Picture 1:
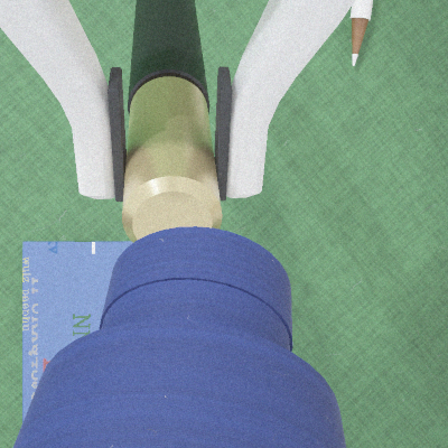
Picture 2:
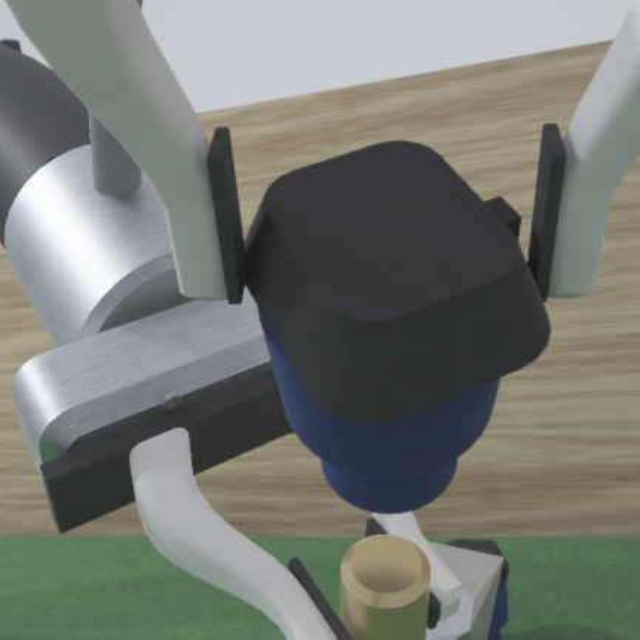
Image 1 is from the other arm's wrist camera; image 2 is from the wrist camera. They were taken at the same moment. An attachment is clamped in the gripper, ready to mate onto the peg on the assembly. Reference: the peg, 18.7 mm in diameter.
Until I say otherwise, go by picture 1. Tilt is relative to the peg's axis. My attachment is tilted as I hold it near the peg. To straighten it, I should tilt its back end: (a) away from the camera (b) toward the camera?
b
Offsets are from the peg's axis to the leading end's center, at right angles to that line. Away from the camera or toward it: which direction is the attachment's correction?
Away from the camera.
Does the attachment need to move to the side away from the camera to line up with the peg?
Yes
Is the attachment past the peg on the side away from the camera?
No
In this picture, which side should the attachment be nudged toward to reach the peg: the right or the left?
It should be nudged toward the left.
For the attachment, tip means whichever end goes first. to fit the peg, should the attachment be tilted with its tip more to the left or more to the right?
left
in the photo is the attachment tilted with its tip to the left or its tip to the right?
right
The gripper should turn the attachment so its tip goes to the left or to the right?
So the tip goes to the left.
